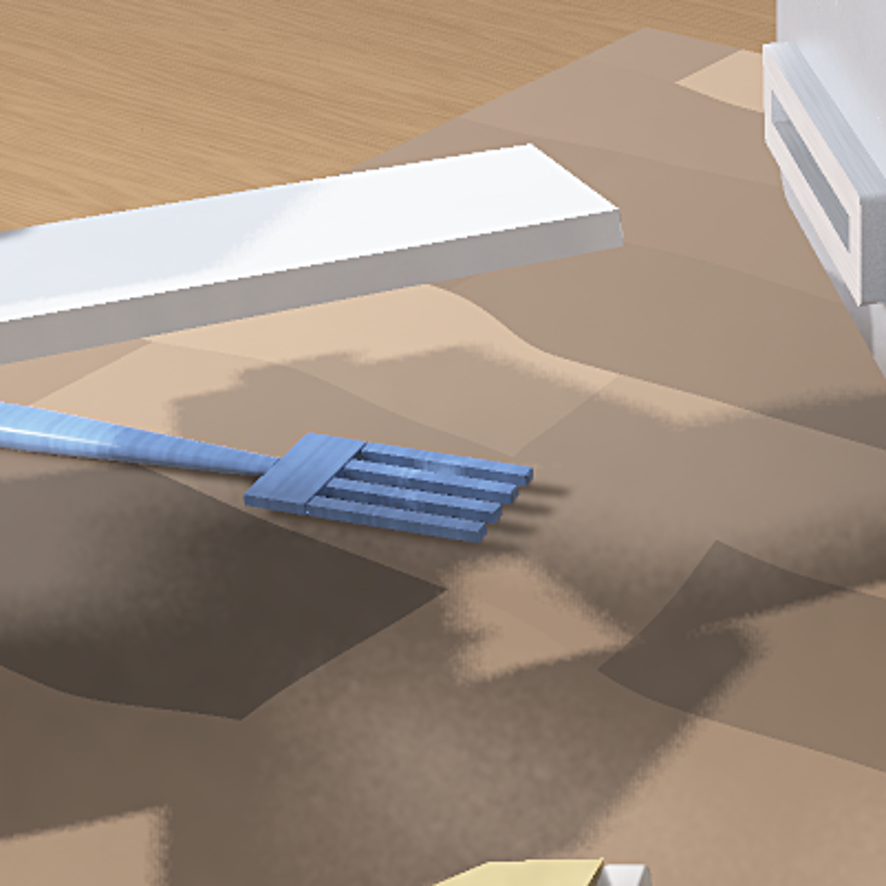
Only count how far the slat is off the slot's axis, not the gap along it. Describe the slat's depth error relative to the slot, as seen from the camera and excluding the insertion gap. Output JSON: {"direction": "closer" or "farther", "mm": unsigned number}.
{"direction": "farther", "mm": 3.5}

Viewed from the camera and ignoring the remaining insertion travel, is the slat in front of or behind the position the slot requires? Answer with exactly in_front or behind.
behind

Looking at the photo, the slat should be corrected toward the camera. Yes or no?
Yes

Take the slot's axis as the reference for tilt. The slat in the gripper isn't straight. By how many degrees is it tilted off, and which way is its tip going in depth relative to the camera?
6.7°, tip away from the camera

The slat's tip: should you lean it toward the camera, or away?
toward

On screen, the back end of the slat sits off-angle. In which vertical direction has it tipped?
Down
